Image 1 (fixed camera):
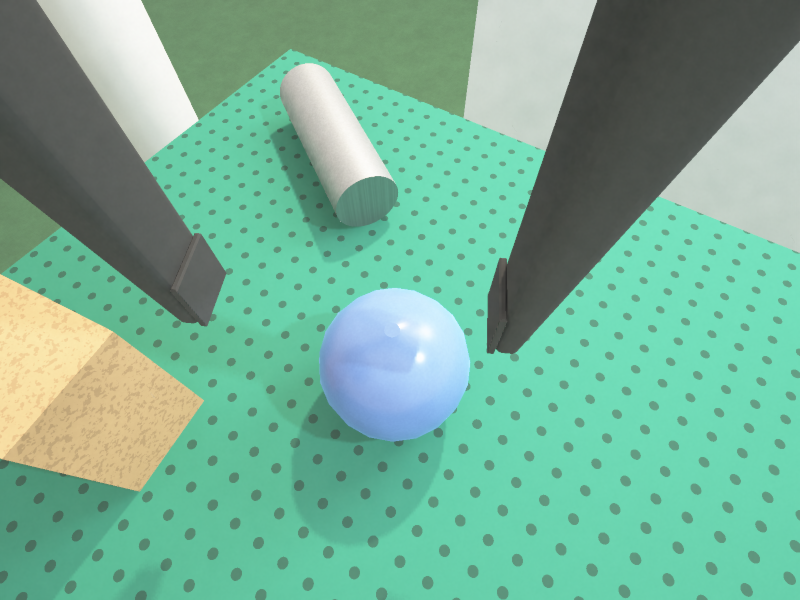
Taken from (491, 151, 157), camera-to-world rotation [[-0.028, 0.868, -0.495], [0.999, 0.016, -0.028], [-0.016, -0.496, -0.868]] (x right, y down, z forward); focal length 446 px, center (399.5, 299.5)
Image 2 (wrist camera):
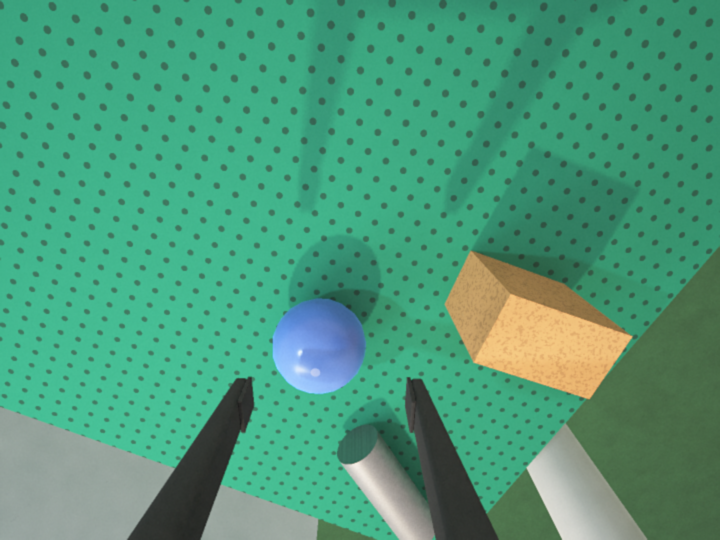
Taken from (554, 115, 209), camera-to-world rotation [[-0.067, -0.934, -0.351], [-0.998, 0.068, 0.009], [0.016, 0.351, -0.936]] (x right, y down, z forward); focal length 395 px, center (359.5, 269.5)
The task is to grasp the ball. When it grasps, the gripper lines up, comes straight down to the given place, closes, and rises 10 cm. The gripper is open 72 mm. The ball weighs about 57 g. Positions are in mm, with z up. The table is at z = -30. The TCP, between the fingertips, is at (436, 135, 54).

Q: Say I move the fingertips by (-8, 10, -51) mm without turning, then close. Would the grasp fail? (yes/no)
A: no

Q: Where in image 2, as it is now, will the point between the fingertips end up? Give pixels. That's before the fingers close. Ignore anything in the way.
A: (319, 348)
